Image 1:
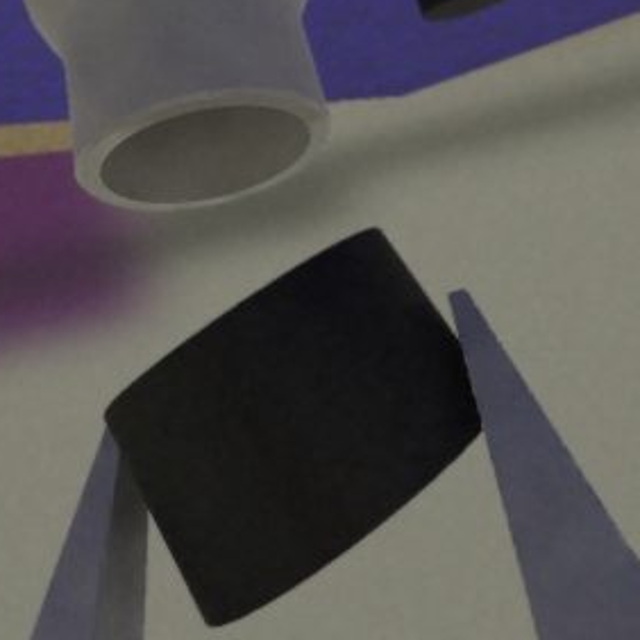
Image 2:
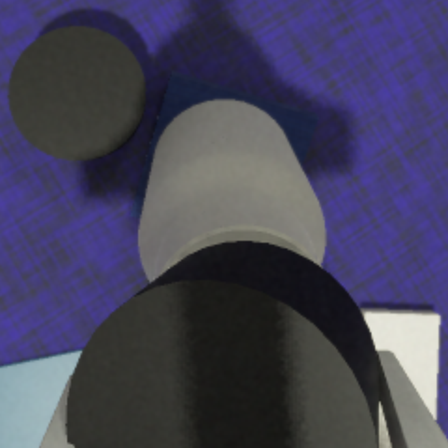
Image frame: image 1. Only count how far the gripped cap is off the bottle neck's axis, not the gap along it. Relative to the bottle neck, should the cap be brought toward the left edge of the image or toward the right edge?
It should be brought toward the left edge.
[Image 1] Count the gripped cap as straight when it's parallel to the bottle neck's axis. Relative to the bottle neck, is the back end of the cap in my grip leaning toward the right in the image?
Yes
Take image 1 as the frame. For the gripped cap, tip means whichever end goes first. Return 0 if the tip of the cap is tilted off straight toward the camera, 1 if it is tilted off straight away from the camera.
0
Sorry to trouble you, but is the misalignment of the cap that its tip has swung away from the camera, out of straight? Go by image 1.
No
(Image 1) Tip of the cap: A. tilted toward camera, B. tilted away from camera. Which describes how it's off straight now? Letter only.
A
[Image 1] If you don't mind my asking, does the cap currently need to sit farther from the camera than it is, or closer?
closer
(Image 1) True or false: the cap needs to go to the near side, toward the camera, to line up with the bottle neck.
True
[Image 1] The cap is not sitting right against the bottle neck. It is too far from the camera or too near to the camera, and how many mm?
Too far from the camera, by 3 mm.
